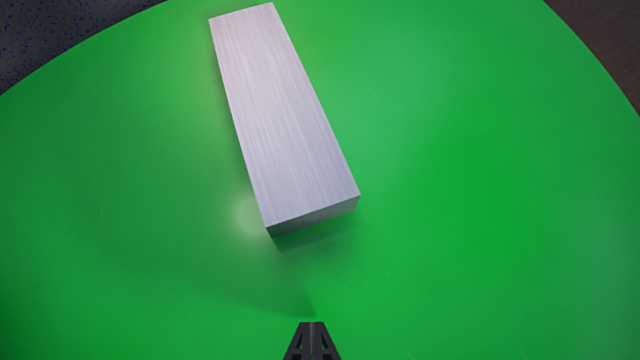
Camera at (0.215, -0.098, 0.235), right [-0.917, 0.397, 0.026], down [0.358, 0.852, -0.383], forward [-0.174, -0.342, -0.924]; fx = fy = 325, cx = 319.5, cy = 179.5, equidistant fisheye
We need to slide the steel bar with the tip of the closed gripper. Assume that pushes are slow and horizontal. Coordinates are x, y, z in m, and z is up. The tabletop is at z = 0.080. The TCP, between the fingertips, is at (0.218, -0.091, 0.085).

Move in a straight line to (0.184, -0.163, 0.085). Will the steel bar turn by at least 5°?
Yes
